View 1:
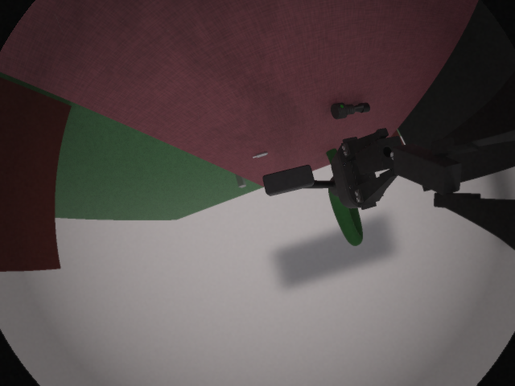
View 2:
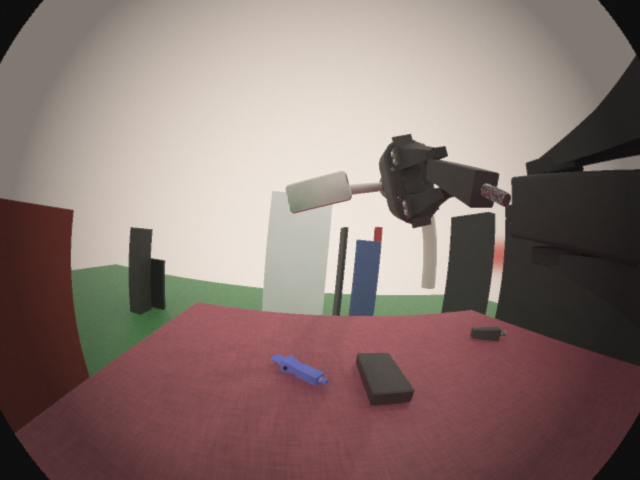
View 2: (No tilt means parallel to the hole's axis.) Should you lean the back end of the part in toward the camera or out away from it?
away

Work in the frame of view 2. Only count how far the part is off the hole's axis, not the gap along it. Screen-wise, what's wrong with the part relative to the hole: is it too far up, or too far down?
It's too far up on the screen.

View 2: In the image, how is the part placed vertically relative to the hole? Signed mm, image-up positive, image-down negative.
+5.0 mm

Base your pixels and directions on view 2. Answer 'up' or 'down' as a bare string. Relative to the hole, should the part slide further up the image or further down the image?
down

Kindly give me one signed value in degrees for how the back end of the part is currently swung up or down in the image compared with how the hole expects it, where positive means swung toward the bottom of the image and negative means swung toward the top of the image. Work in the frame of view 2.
-18.9°

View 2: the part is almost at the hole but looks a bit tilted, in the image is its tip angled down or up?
its tip is angled down.
